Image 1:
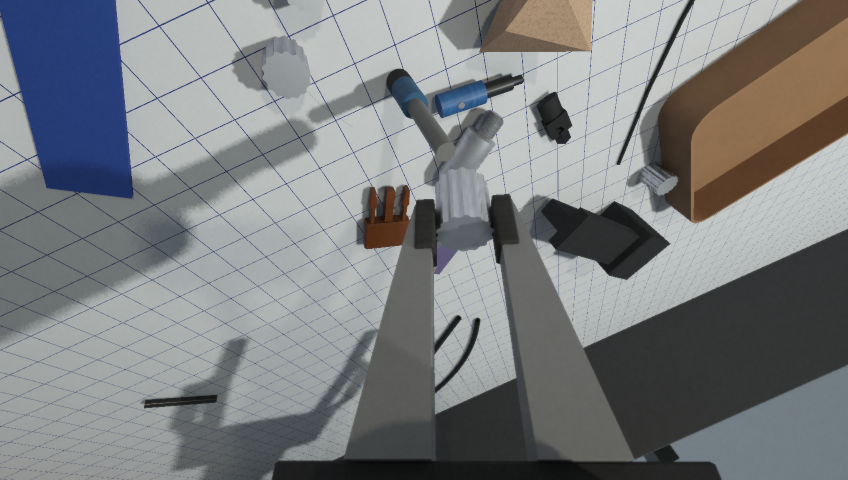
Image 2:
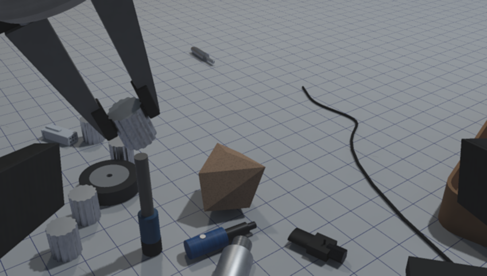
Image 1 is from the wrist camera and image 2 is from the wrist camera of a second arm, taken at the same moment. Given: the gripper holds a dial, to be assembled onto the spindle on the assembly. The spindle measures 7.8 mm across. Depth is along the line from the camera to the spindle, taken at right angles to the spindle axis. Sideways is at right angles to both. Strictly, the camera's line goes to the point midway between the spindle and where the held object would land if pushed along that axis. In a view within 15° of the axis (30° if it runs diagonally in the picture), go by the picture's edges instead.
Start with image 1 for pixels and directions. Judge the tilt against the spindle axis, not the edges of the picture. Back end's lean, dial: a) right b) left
b

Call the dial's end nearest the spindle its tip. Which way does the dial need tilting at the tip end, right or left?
Left

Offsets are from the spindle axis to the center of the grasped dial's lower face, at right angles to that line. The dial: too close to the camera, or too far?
Too far
